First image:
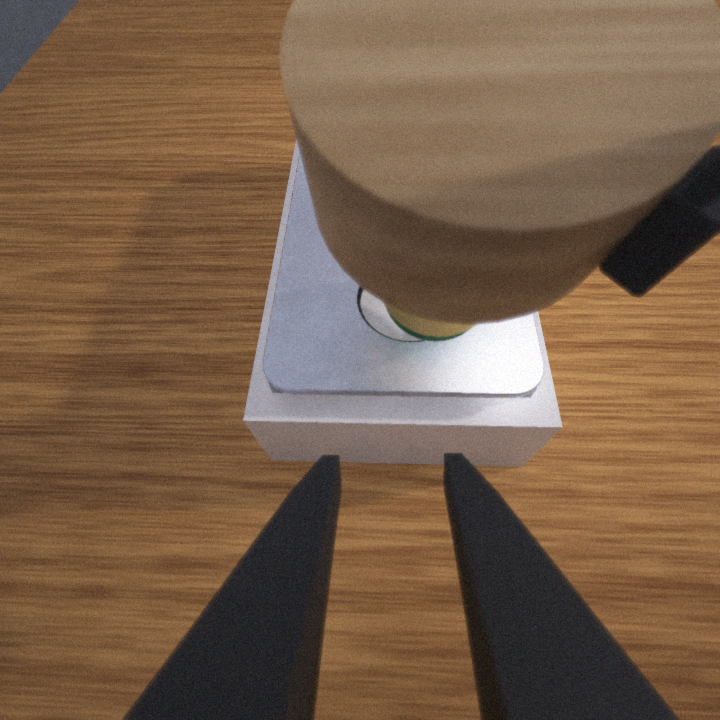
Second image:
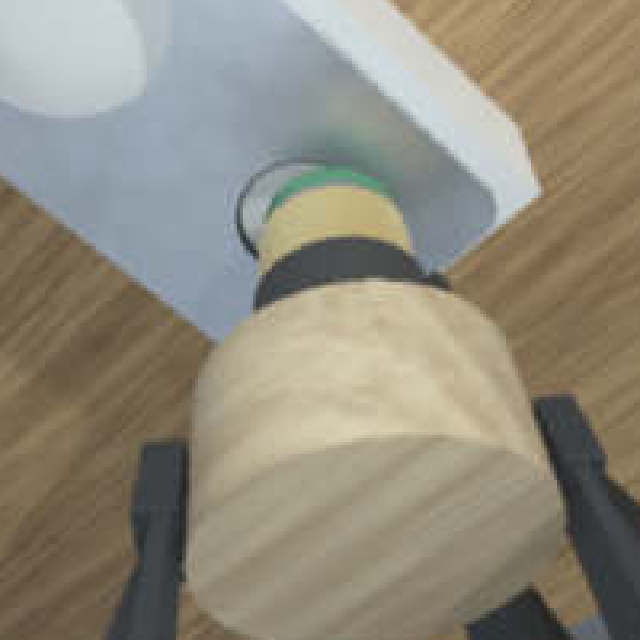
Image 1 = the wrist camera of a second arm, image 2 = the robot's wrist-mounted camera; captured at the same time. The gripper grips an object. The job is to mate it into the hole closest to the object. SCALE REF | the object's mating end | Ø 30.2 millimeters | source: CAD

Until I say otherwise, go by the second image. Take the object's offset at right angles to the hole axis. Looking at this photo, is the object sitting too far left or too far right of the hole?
It's sitting too far right.

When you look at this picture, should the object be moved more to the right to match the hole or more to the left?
left

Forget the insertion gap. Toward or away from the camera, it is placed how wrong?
Too much toward the camera

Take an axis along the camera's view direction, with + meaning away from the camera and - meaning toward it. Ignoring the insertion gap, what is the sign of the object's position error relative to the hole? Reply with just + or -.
-

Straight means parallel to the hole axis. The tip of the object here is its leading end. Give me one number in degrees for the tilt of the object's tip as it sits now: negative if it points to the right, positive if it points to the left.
+10°

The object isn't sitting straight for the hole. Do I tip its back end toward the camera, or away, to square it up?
Toward
